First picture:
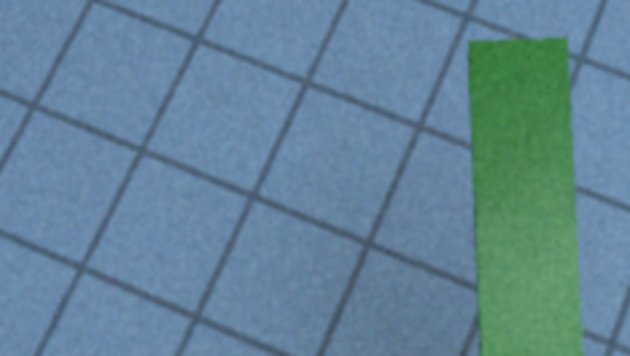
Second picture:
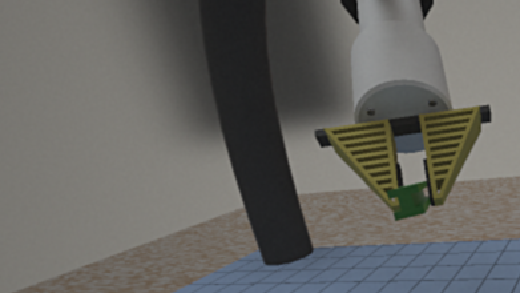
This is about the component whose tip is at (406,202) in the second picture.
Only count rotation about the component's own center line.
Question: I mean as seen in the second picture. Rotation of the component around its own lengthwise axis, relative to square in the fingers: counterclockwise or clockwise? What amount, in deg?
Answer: Counterclockwise, 4°
